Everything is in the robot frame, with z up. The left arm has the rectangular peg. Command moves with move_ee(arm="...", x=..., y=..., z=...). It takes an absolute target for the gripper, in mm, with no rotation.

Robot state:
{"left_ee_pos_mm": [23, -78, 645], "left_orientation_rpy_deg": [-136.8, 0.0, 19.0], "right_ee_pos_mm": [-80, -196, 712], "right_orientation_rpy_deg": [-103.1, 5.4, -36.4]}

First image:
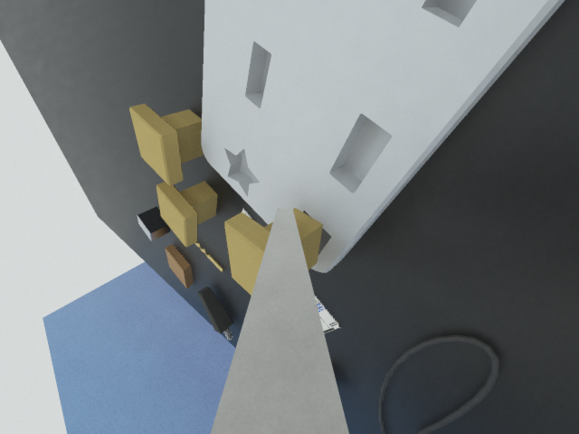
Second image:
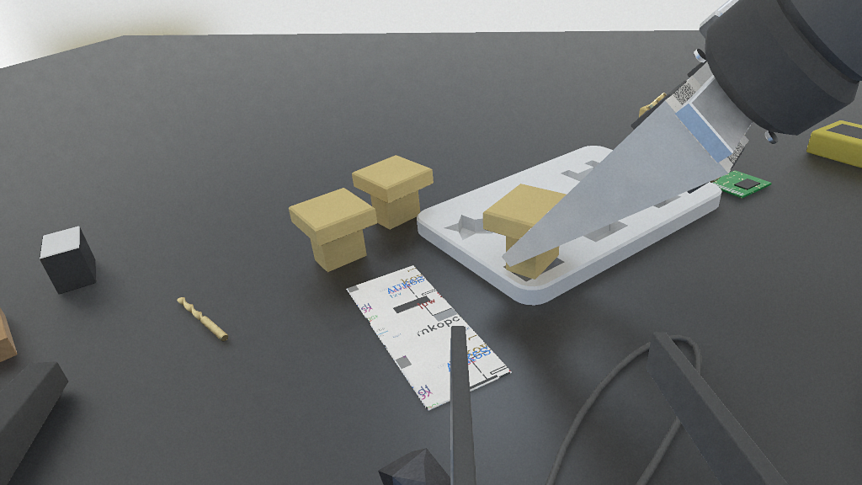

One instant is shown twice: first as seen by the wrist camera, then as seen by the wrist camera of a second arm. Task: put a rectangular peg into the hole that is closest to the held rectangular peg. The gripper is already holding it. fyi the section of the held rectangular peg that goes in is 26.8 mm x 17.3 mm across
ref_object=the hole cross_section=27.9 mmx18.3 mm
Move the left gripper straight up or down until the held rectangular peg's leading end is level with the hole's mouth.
move_ee(arm="left", x=23, y=-78, z=645)

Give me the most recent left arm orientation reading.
[-136.8, 0.0, 19.0]
